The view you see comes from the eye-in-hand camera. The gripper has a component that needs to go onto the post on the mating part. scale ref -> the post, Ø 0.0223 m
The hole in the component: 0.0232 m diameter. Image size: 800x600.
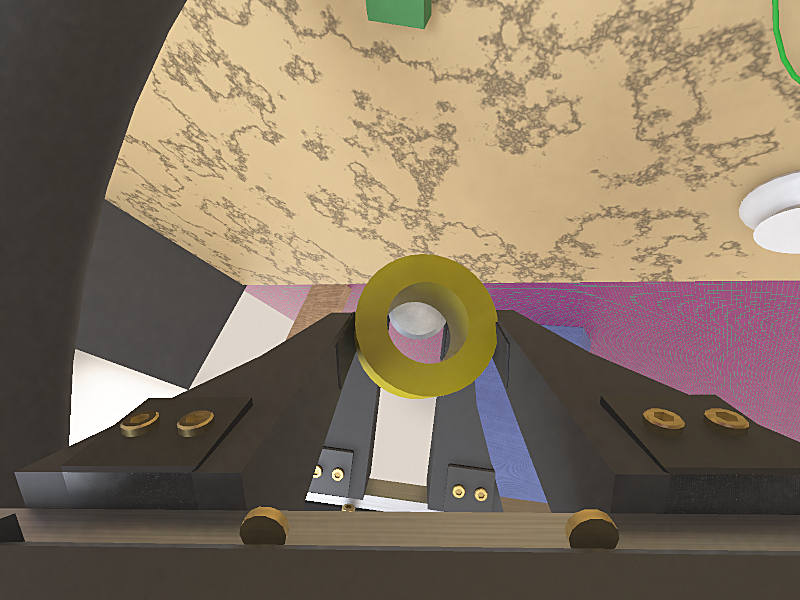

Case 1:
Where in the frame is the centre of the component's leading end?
(416, 335)

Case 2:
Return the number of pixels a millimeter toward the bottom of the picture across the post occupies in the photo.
2.7

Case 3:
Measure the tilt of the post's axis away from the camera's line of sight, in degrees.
3 degrees

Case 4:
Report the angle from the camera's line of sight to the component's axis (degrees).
14 degrees

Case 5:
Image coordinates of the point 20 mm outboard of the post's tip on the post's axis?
(417, 312)

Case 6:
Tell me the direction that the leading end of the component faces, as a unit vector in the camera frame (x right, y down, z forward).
[-0.13, 0.29, 0.95]

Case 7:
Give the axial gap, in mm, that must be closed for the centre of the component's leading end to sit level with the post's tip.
Unclear when looking along the axis: probably 5 to 21 mm. A side view would settle it.

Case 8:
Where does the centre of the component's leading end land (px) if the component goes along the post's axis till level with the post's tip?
(416, 331)

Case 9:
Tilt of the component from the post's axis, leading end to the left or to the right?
left

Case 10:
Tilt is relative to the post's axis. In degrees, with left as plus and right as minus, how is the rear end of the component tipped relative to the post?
-10°

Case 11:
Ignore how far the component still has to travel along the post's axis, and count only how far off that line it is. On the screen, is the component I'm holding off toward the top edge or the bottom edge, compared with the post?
bottom

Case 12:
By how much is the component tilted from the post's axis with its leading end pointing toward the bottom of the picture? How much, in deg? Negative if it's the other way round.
17

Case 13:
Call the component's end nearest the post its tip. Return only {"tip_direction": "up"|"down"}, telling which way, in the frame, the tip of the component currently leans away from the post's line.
{"tip_direction": "down"}

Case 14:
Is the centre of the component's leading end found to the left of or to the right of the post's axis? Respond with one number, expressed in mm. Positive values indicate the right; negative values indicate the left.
-1
